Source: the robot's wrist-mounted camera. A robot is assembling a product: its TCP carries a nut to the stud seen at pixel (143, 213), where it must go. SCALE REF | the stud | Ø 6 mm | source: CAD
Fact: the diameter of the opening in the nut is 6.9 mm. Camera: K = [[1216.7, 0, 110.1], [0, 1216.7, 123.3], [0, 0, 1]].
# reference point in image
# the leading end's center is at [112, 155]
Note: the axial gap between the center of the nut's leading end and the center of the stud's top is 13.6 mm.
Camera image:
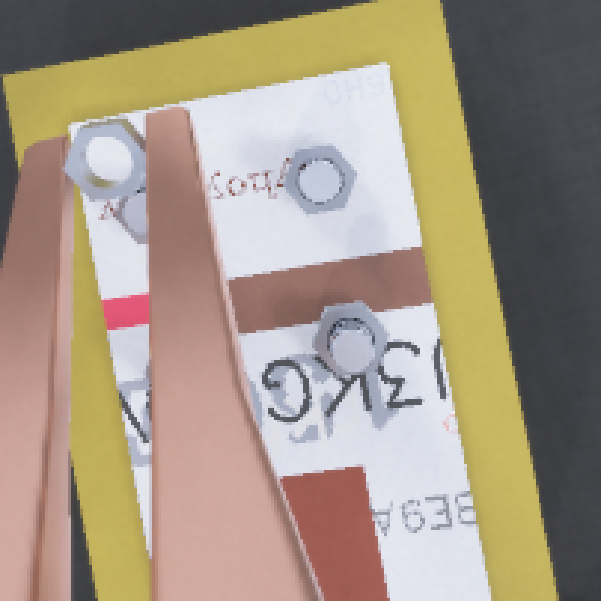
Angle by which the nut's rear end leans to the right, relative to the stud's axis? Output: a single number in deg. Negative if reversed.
-2
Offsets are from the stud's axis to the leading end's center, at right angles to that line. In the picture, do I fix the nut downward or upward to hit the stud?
Fix it downward in the picture.
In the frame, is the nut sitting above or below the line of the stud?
Above
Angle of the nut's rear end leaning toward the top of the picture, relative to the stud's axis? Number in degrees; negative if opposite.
-10
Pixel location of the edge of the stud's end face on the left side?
[123, 213]
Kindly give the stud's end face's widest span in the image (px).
41 px
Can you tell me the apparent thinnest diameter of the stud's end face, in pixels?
40 px
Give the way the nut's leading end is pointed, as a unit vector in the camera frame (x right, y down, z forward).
[0.18, -0.17, 0.97]
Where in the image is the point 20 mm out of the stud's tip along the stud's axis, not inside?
[122, 224]
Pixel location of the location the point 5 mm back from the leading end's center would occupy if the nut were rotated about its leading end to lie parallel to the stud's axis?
[106, 155]
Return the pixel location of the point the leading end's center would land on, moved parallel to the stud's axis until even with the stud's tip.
[127, 153]
